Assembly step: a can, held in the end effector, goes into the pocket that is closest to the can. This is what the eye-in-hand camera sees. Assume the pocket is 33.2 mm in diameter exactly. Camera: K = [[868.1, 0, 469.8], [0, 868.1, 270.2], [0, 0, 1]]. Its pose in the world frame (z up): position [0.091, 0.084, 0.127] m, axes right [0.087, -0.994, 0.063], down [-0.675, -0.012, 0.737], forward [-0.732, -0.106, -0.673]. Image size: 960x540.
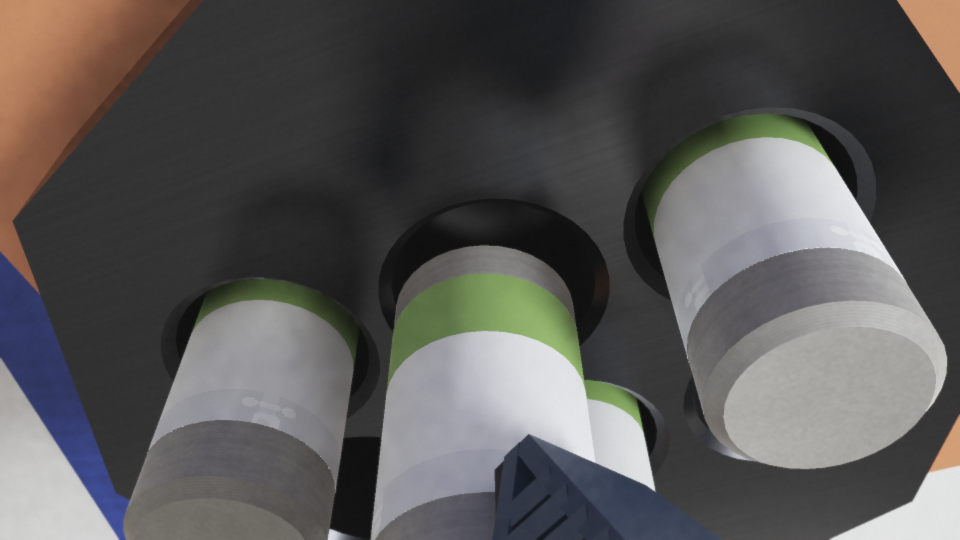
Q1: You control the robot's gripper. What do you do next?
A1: It's lined up and straight, so guide it straight in.
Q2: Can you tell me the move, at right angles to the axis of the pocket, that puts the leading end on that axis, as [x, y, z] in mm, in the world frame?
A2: [0.9, -1.5, 0.0]
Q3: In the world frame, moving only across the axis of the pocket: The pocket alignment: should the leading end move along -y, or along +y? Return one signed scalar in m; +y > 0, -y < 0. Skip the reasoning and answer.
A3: -0.0015
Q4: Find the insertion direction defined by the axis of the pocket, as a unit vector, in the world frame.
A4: [-0.15, -0.08, -0.99]
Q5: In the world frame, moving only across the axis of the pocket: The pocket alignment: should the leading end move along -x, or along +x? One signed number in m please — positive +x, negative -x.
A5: 0.0009
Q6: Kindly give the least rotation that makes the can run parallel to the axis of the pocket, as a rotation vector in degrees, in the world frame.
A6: [0, 0, 0]
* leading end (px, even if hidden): x=484, y=308
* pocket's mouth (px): x=493, y=294
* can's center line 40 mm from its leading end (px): x=487, y=520
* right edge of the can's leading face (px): x=559, y=306
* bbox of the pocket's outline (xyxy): [390, 209, 596, 368]
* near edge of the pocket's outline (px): x=491, y=209
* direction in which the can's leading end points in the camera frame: [0.00, -0.62, 0.78]
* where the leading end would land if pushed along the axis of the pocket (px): x=484, y=298
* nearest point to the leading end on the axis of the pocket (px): x=494, y=304
